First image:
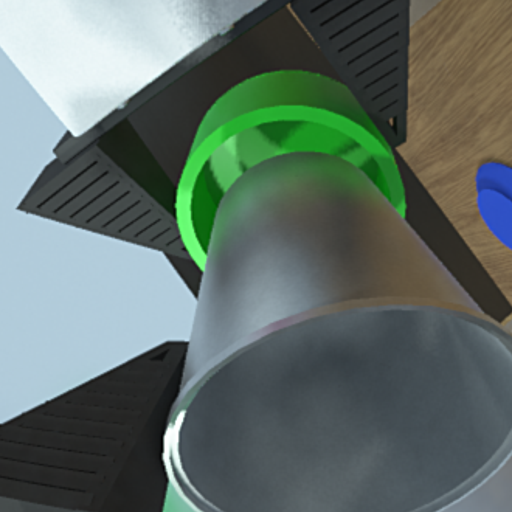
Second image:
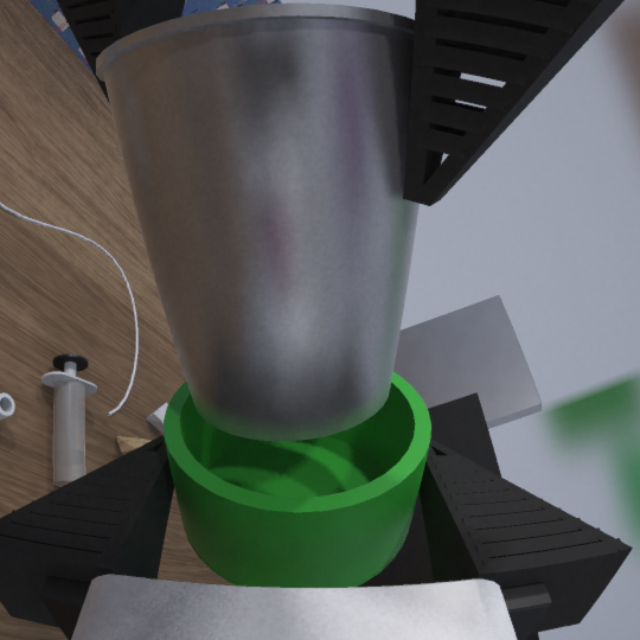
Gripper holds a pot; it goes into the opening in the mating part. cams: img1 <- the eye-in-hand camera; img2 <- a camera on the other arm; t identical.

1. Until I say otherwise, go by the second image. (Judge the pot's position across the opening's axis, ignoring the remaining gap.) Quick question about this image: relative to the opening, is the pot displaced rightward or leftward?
It's displaced leftward.
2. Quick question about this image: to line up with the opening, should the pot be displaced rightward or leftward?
It should be displaced rightward.
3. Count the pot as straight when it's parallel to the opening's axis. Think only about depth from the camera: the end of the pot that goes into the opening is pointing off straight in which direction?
Toward the camera
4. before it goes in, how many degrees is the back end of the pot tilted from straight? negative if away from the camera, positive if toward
-6°
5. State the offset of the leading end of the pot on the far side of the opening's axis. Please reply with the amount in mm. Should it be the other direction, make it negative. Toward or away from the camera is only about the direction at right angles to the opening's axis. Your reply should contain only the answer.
+2
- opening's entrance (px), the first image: [290, 214]
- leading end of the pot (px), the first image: [300, 228]
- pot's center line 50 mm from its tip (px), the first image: [332, 353]
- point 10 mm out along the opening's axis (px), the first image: [291, 232]
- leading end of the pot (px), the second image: [291, 386]
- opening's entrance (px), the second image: [297, 411]
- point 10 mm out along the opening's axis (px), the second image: [298, 377]
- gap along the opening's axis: 6 mm
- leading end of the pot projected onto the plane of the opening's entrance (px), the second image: [291, 406]
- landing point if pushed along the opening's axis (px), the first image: [299, 217]
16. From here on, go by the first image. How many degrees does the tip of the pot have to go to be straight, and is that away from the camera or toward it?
3°, away from the camera
